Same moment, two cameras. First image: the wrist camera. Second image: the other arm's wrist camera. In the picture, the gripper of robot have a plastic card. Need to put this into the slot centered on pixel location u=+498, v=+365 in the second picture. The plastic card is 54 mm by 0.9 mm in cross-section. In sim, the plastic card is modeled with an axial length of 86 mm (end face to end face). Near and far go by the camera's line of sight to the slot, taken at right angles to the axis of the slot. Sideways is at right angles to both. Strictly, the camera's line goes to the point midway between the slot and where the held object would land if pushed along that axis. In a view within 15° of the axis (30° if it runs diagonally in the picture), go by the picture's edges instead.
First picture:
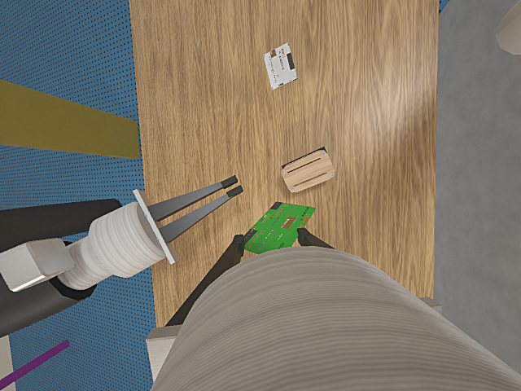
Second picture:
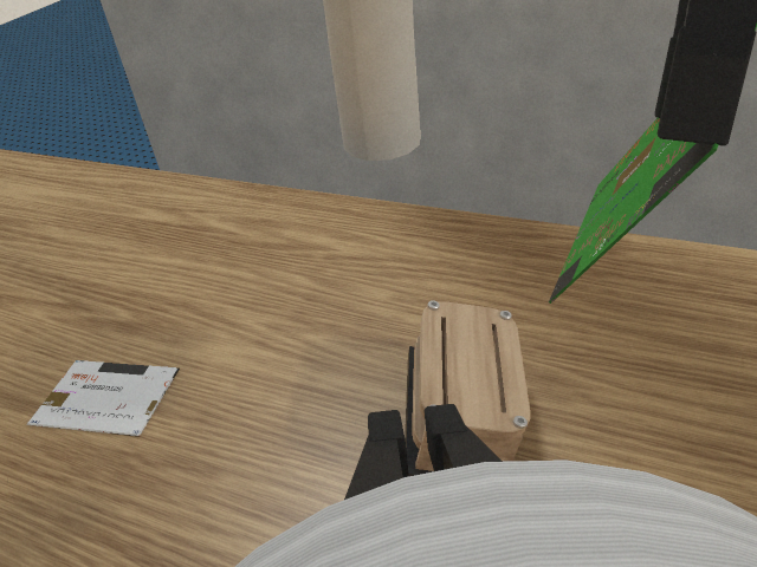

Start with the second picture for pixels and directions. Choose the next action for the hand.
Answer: Tilt the plastic card's back end 13° left and 23° away from the camera, pivoting on its tip. Turn it 19° counterclockwise, as seen from its back end. Move the plastic card 11 mm left and 18 mm away from the camera. Then push it straight in.
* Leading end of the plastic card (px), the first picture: x=295, y=204
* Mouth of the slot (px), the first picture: x=309, y=179
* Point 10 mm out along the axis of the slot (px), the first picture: x=309, y=181
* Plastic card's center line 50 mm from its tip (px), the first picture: x=274, y=229
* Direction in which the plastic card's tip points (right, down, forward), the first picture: [0.55, -0.50, 0.67]
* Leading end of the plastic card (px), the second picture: x=575, y=241
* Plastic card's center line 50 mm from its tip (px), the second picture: x=655, y=158
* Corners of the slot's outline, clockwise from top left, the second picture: x=491, y=323, x=496, y=324, x=506, y=412, x=501, y=412
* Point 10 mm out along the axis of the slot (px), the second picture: x=503, y=349
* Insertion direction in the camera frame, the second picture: [-0.13, 0.77, 0.62]
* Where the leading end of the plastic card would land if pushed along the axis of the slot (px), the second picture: x=513, y=401
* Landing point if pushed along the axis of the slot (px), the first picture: x=298, y=187
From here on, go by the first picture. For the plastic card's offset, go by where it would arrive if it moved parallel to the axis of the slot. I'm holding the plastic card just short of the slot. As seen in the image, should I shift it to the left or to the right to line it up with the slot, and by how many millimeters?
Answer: To the right, 17 mm
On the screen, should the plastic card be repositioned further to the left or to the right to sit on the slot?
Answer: It should be repositioned further to the right.
